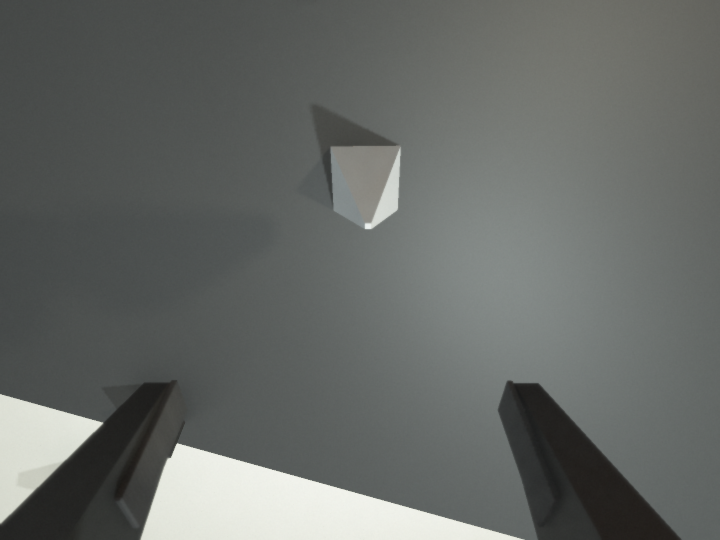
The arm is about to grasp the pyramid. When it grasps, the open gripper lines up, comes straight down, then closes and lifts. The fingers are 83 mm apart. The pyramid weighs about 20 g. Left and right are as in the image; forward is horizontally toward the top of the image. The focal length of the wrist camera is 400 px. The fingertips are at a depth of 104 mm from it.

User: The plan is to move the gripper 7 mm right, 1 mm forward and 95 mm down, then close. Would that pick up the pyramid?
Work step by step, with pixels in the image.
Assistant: Open fingertips: (272, 223) and (454, 224)
Their height above the table: 33 mm
Way in: clear.
The fingers overlap it by 15 mm from their tips.
Width at the pads: 13 mm
Once gripped, the pads press on it about 15° from head-on.
Weight: about 20 g
Center of mass: (366, 190), 5 mm horizontally from the middle of where it's gripped
The pads can hold that.
Answer: Yes
